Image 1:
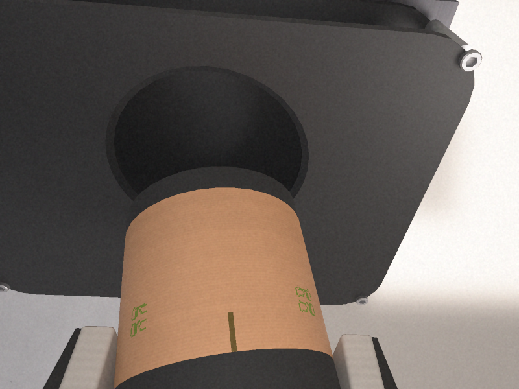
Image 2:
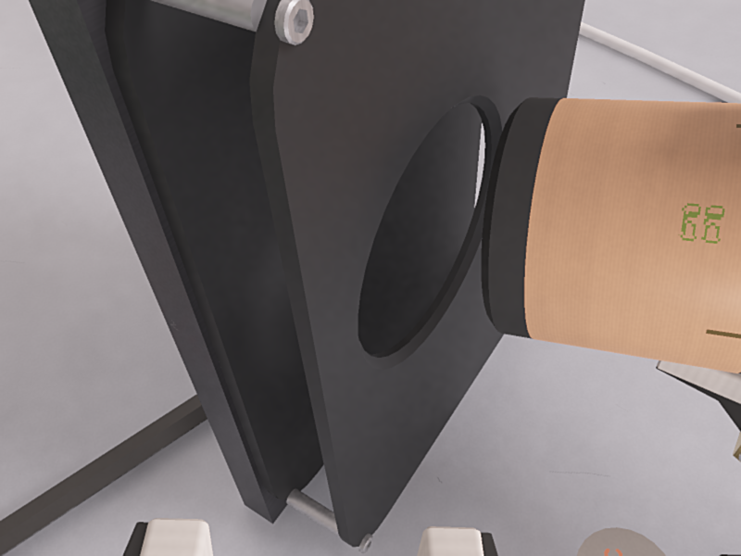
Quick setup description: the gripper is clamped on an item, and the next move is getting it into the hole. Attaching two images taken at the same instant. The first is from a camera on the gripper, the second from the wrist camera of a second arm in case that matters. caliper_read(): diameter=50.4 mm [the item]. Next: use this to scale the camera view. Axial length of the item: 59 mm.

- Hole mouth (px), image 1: (208, 163)
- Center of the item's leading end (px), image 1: (213, 216)
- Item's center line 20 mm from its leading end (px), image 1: (218, 275)
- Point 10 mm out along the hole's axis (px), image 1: (205, 184)
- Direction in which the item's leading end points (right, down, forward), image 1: [-0.15, -0.79, 0.59]
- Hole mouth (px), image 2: (438, 238)
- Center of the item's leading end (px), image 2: (510, 217)
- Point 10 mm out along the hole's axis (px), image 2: (479, 255)
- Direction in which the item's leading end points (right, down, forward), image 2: [-0.91, -0.13, 0.39]
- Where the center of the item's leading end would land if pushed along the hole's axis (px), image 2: (463, 199)
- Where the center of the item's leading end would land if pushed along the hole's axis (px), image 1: (216, 192)
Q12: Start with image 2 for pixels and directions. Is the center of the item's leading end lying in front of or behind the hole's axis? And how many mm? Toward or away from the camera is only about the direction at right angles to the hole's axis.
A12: Behind, 6 mm
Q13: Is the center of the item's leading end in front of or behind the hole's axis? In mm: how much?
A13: Behind, 6 mm
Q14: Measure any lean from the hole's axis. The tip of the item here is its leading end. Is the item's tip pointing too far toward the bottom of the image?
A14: Yes
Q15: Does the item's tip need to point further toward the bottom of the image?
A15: No
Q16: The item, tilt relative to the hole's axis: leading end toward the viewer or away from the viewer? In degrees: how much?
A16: Toward, 2°
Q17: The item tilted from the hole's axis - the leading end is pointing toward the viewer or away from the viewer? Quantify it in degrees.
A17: Toward, 2°
